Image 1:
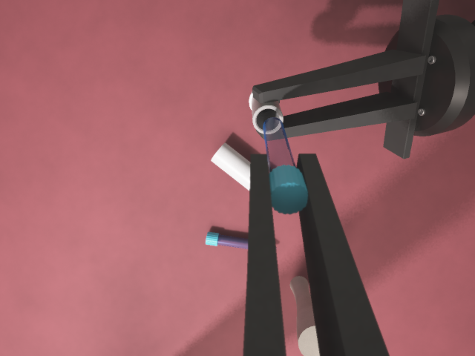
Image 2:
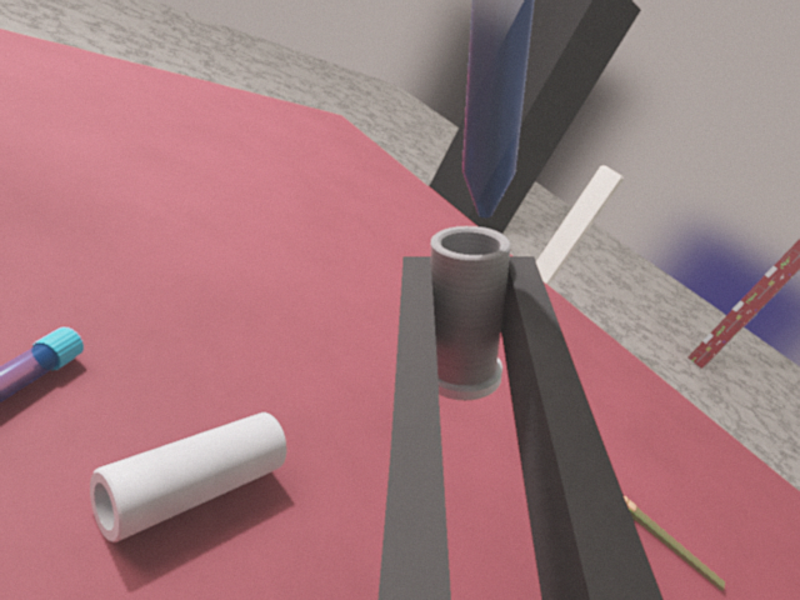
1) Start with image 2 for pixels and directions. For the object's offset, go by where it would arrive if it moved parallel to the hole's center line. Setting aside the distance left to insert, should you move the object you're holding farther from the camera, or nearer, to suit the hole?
Farther
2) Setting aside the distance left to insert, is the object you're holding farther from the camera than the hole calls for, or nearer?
Nearer
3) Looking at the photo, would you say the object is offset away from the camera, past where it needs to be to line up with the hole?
No
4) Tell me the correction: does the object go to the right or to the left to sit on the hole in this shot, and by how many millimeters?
To the left, 2.7 millimeters
